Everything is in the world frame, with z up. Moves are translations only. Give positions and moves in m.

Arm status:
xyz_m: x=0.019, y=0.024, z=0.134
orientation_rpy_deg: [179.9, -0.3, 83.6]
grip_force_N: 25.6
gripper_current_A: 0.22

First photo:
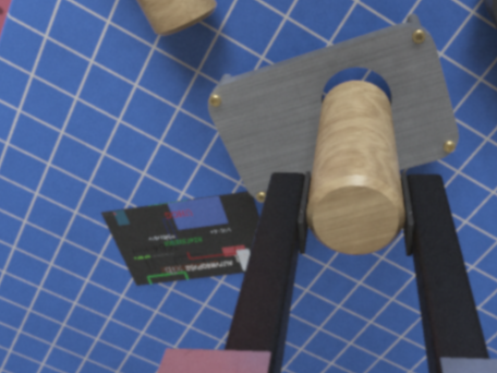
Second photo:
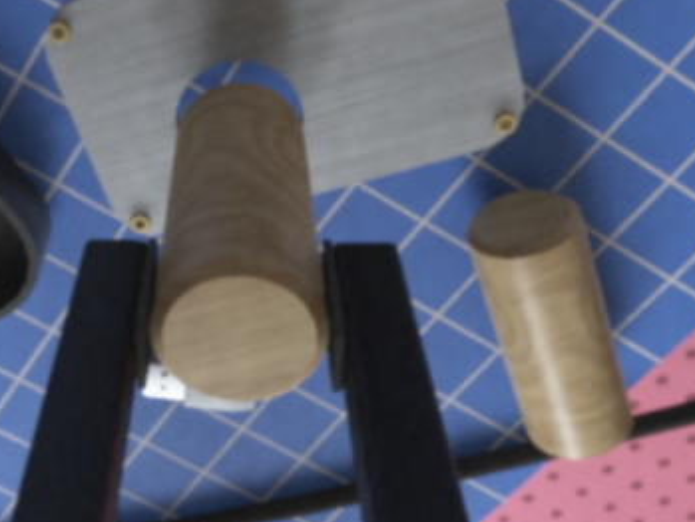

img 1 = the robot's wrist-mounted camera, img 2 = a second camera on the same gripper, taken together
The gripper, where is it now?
x=0.019, y=0.024, z=0.134
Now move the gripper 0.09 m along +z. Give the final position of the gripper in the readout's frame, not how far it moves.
x=0.019, y=0.024, z=0.224
